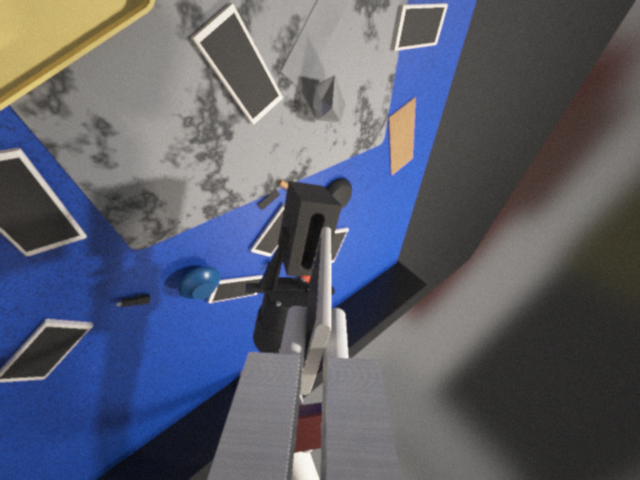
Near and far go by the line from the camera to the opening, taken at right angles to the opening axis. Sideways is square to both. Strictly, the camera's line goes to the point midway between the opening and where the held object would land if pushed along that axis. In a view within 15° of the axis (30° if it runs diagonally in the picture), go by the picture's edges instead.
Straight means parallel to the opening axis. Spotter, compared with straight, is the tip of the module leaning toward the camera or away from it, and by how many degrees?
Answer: Away from the camera, 8°

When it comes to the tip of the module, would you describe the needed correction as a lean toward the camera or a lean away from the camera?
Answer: Toward

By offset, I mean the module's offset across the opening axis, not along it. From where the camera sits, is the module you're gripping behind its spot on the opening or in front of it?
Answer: In front

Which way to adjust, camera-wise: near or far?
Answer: Far.

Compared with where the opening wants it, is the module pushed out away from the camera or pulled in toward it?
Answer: Pulled in

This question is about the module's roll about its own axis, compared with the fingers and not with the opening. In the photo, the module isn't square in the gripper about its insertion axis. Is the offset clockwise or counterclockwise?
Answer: Clockwise

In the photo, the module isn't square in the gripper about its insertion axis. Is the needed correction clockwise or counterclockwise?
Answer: Counterclockwise

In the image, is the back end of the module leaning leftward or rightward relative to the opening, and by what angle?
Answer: Leftward, 16°
